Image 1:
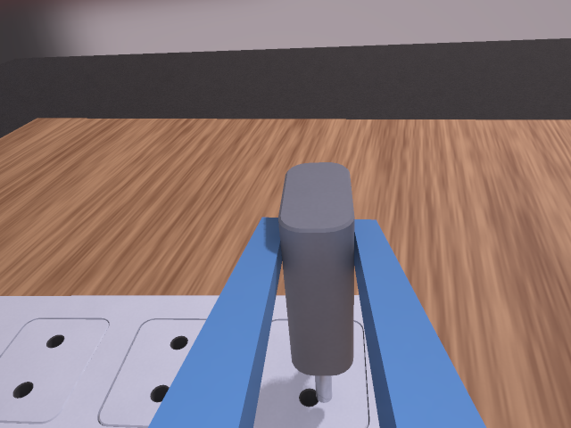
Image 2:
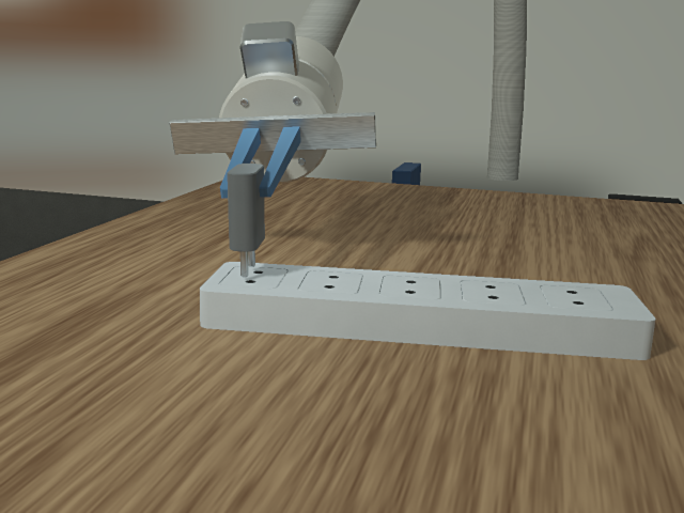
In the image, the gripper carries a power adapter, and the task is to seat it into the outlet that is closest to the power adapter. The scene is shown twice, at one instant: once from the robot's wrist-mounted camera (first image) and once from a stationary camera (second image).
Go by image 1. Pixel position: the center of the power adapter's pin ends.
(324, 368)
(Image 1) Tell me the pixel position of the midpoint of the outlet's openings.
(310, 369)
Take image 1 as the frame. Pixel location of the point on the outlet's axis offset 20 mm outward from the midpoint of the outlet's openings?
(306, 321)
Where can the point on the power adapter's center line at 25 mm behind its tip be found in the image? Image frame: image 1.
(321, 303)
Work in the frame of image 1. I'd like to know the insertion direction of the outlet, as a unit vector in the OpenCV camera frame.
[0.09, 0.84, 0.54]
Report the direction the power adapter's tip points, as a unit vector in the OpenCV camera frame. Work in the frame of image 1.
[0.07, 0.86, 0.51]
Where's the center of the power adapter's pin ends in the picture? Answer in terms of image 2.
(248, 271)
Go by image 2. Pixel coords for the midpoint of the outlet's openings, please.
(254, 276)
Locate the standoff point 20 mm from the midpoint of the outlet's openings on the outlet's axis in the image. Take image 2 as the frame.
(254, 242)
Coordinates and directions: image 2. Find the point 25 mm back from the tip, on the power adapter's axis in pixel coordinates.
(247, 228)
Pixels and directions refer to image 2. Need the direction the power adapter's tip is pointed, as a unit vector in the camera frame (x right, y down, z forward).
[-0.01, 0.96, 0.28]
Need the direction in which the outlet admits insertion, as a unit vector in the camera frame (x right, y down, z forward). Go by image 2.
[-0.03, 0.97, 0.25]
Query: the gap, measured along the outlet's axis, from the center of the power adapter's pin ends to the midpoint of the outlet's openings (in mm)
2.6
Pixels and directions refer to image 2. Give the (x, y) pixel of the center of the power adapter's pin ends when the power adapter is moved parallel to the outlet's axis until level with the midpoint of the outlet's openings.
(248, 275)
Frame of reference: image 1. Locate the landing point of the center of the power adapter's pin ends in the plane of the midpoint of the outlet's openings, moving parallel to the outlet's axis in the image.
(324, 374)
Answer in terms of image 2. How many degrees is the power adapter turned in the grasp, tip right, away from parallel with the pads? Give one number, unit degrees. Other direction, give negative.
-3
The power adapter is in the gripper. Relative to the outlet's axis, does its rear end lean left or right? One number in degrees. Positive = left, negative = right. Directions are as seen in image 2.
1
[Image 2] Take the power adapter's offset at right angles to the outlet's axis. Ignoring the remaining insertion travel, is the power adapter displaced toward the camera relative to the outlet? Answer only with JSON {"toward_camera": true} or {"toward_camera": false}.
{"toward_camera": false}
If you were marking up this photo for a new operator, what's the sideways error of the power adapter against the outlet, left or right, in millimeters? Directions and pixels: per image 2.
Left, 3.6 mm
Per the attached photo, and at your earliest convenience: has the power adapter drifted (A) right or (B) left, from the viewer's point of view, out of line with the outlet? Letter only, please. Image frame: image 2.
B
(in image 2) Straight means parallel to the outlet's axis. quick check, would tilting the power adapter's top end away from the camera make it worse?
no
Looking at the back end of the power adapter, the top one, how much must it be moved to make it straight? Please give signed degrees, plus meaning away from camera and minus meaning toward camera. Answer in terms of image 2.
+2°
